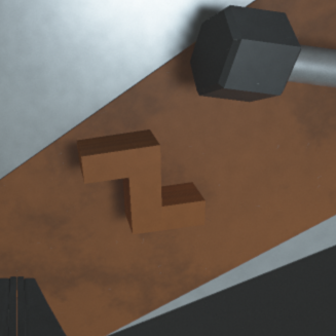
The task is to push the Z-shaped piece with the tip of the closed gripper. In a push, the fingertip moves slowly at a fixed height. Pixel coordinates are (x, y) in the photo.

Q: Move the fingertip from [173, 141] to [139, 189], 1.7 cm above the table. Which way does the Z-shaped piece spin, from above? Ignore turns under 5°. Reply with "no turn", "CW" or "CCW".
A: CCW
